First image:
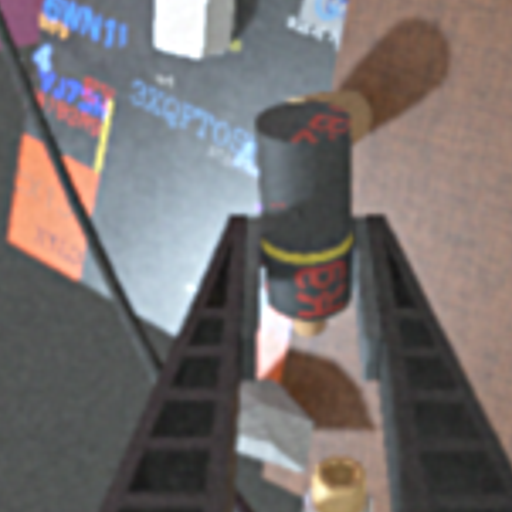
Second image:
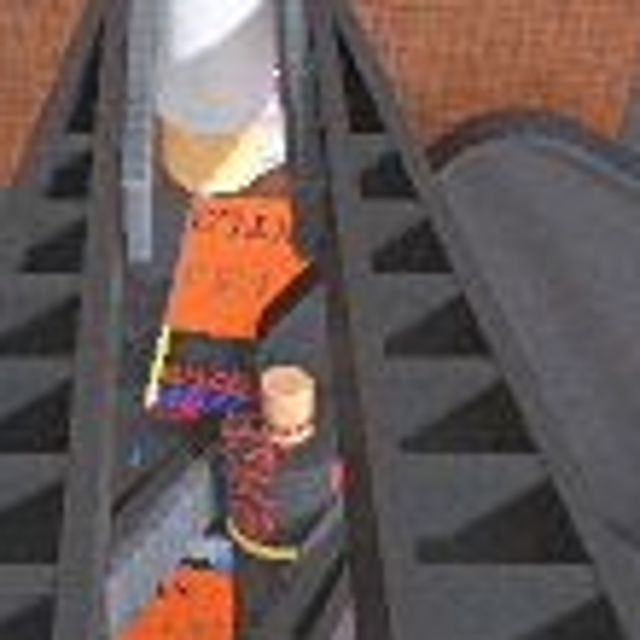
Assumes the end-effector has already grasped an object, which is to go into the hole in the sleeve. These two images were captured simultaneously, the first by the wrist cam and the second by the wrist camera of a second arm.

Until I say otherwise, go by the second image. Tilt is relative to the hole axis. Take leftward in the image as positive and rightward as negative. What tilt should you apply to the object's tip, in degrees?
-3.3°
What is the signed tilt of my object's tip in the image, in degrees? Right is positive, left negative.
-3.3°
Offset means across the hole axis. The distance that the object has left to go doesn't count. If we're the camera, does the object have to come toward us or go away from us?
toward us
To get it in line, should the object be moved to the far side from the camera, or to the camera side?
To the camera side, 2 mm.
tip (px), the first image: [310, 327]
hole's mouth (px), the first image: [340, 472]
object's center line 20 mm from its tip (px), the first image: [306, 223]
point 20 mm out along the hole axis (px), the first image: [347, 386]
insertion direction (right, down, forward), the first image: [-0.02, 0.83, 0.56]
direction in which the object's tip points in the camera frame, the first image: [0.05, 0.83, 0.56]
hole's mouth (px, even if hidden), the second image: [212, 169]
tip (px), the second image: [285, 380]
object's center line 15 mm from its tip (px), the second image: [288, 489]
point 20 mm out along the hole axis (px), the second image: [209, 331]
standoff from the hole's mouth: 28 mm
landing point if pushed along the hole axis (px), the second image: [295, 162]
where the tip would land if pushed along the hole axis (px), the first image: [304, 449]
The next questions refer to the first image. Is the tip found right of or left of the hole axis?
left
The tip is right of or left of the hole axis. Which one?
left
